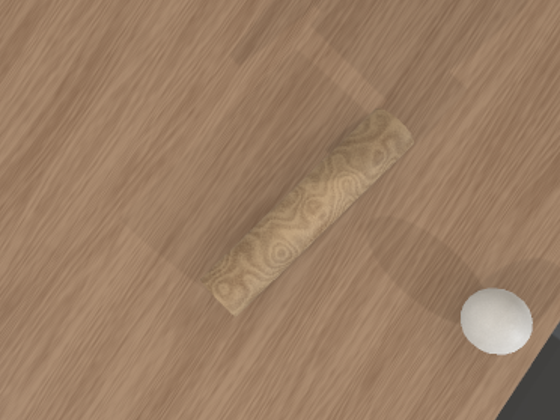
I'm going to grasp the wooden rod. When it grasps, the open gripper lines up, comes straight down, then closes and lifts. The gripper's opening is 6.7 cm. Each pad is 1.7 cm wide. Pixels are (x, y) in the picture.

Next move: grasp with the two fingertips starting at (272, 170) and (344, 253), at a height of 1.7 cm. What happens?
It's held firmly, and lifts cleanly.
